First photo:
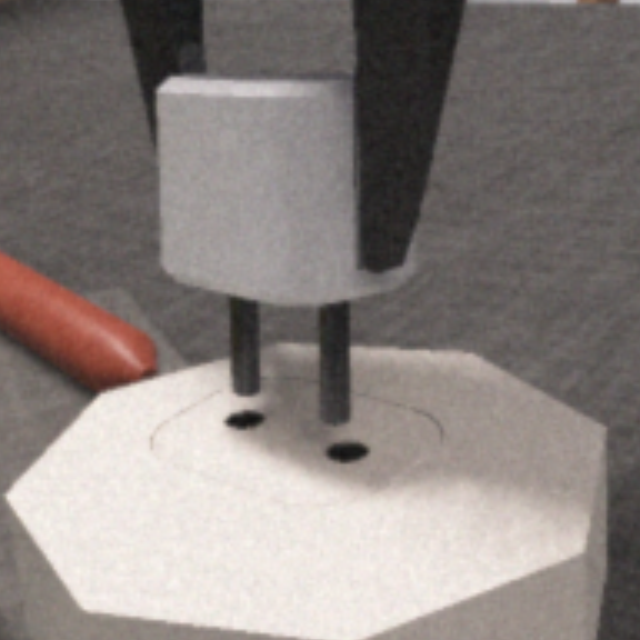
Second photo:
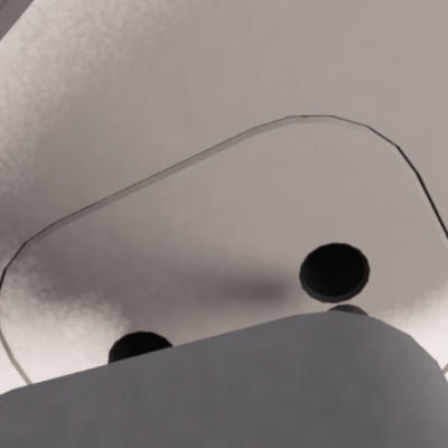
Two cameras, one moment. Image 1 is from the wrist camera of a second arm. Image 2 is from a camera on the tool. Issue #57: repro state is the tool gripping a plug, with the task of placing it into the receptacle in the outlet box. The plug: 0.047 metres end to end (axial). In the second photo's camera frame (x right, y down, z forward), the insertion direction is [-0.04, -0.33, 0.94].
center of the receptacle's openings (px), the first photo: (294, 435)
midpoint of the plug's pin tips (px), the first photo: (288, 407)
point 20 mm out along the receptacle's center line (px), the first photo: (283, 306)
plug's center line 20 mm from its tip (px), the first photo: (286, 270)
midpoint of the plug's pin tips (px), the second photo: (236, 353)
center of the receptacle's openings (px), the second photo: (237, 317)
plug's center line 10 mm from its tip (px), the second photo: (229, 428)
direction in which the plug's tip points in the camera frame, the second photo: [0.08, -0.21, 0.97]
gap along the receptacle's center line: 4.4 mm
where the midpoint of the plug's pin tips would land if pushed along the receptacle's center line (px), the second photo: (233, 320)
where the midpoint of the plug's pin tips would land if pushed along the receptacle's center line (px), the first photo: (291, 434)
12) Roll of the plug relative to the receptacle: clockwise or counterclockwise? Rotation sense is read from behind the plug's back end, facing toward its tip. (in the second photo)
clockwise
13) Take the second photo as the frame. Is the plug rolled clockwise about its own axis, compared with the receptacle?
yes
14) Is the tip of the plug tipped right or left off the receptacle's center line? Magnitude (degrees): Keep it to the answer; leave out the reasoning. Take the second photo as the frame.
6° right
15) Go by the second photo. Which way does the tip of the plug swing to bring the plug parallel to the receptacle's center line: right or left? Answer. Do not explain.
left
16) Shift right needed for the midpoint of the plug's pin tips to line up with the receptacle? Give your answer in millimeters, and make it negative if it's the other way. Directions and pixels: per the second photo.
0.4
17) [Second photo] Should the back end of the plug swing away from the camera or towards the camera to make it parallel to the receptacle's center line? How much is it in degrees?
8° away
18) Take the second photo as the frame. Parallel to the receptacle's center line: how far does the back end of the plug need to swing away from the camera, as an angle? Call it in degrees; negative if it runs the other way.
8
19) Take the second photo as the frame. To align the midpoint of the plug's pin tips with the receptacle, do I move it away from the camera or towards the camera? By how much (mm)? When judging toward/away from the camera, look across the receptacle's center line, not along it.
0.3 mm towards
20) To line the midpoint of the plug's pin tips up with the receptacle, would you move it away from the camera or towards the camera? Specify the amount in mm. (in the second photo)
0.3 mm towards
